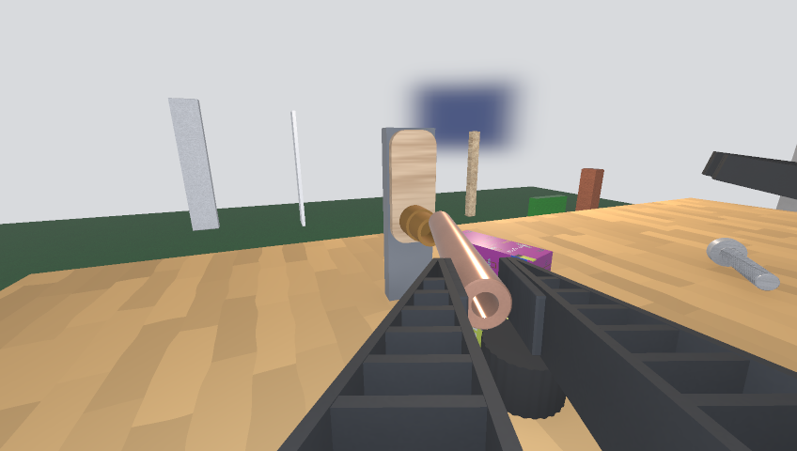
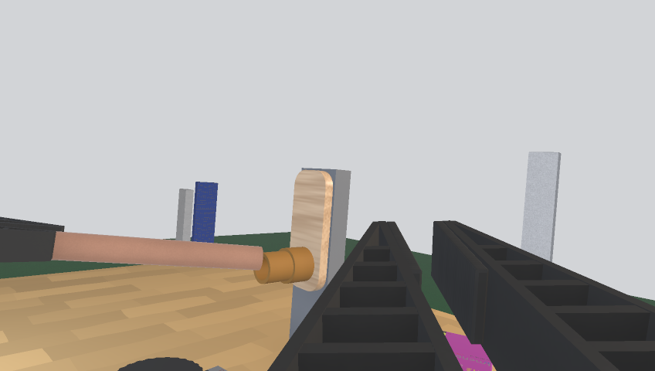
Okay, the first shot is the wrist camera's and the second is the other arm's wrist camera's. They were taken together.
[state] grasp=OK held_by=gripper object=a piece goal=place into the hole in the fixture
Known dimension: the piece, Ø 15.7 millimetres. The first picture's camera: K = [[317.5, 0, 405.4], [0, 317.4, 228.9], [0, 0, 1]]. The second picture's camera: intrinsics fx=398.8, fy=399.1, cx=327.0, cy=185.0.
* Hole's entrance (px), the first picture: [431, 232]
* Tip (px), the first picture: [440, 222]
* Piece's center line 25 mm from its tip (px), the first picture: [444, 229]
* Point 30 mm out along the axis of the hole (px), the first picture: [450, 244]
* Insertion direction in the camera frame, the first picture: [-0.31, -0.26, 0.91]
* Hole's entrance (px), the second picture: [261, 268]
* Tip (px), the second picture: [259, 258]
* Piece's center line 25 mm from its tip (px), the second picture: [222, 256]
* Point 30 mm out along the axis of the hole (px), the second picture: [221, 272]
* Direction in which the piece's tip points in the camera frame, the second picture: [0.91, 0.13, 0.40]
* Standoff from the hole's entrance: 5 mm
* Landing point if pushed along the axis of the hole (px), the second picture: [265, 257]
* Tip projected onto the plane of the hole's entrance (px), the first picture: [437, 220]
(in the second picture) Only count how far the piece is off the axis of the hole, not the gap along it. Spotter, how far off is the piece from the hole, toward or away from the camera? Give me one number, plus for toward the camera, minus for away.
+6 mm
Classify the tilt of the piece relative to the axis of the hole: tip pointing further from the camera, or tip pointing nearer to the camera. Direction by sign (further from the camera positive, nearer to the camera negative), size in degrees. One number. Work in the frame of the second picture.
-17
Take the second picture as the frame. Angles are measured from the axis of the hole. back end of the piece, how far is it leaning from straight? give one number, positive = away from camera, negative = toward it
+17°
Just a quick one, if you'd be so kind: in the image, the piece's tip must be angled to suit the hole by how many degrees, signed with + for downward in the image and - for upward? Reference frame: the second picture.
-9°
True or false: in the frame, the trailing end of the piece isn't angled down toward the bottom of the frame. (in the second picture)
True
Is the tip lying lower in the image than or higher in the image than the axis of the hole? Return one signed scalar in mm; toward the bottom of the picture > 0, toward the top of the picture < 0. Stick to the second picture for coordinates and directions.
-7
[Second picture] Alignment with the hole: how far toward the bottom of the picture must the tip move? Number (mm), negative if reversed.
+7
